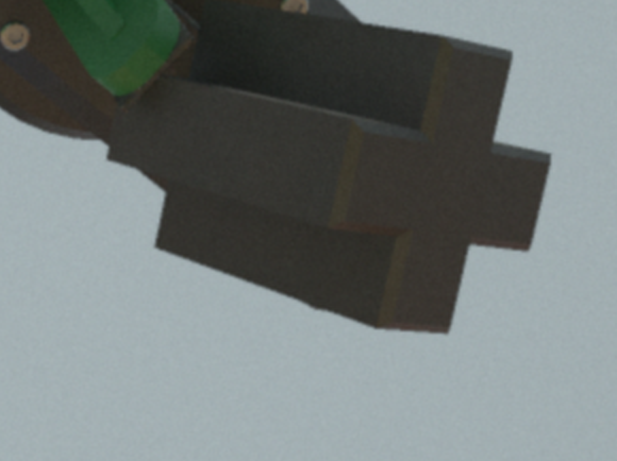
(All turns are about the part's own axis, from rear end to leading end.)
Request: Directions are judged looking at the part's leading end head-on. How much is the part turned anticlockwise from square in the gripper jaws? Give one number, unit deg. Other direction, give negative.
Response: 27
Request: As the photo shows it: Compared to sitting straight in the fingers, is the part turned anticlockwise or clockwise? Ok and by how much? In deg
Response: 27° anticlockwise
